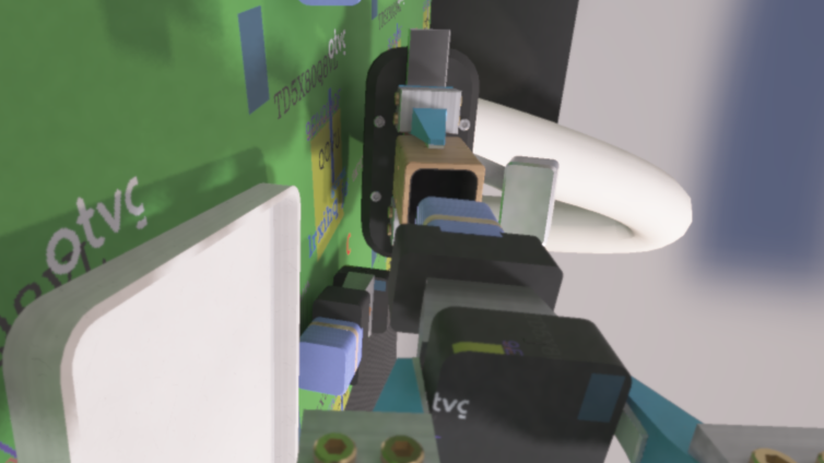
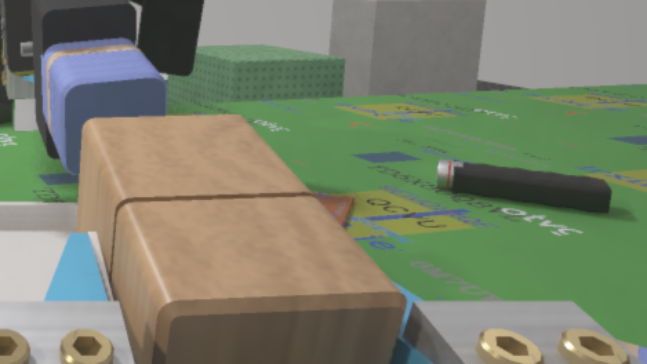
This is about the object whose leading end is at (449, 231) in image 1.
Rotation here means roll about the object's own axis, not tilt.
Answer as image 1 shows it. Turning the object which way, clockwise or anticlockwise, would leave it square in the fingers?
anticlockwise

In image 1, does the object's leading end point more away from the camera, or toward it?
away
